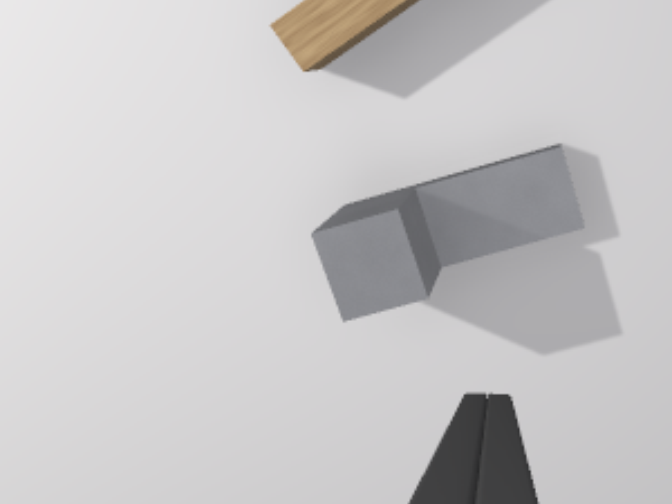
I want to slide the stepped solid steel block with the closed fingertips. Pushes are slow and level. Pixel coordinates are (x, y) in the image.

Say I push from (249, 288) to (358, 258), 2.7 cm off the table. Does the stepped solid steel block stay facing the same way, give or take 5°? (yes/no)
yes
